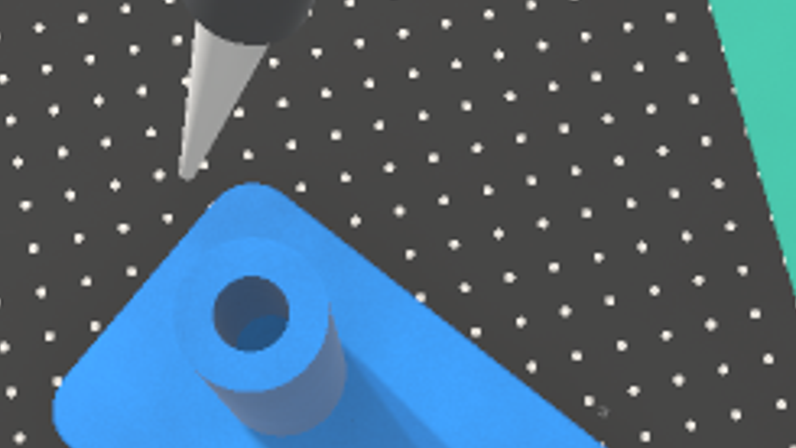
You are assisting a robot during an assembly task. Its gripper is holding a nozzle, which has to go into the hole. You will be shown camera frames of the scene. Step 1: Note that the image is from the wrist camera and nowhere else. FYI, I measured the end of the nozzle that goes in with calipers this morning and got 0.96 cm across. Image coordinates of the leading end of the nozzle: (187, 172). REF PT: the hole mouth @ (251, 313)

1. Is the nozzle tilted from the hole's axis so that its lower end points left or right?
left
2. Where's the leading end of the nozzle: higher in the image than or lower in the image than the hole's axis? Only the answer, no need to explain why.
higher
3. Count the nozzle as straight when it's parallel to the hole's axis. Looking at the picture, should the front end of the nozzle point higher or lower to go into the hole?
higher
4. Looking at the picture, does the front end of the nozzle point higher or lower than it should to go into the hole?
lower
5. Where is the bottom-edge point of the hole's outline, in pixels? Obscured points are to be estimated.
(250, 352)
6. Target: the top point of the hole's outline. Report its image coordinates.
(251, 275)
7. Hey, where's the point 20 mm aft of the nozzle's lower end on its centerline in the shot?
(214, 89)
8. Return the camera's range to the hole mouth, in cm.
30.1 cm
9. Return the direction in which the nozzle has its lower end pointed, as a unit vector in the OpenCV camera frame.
[-0.26, 0.49, 0.83]
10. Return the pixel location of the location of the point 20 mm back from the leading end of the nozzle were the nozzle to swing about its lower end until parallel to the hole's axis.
(164, 129)
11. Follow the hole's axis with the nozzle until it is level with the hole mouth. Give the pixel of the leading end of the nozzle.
(249, 293)
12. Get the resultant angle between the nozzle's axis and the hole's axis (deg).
21
